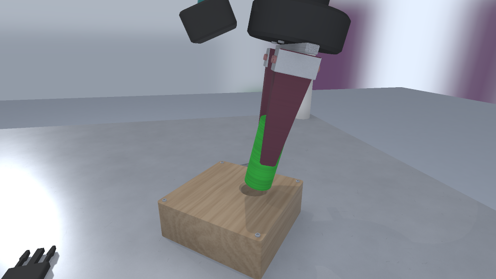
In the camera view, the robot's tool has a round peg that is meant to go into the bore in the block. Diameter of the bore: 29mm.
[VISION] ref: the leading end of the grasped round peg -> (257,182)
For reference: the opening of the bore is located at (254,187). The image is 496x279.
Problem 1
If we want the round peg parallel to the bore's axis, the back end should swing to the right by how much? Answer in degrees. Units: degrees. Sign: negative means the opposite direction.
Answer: -13
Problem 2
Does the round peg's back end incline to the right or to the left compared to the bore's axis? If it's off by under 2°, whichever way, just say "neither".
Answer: Right
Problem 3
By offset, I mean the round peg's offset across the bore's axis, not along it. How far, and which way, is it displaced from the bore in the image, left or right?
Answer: 3.6 mm right
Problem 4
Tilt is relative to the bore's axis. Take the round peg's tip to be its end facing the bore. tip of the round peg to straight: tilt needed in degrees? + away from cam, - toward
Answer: -5°
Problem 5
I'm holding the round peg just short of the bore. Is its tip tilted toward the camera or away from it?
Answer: Away from the camera.
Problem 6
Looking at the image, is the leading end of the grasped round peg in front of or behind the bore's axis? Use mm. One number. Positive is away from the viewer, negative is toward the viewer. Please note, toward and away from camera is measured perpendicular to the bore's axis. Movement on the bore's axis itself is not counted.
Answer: -5.0
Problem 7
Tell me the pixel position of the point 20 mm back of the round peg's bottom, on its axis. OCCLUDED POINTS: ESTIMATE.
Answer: (262,165)
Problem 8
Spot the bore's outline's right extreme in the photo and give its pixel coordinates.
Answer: (268,188)
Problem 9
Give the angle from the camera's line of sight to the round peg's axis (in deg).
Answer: 57°
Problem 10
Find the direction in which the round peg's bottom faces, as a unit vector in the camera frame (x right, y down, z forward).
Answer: [-0.22, 0.89, 0.41]
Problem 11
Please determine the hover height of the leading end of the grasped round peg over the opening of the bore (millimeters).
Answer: 9.9 mm
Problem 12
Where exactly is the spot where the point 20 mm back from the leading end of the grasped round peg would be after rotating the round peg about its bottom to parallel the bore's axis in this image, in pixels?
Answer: (258,164)
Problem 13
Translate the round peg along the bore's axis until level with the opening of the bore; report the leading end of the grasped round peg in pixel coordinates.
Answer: (257,190)
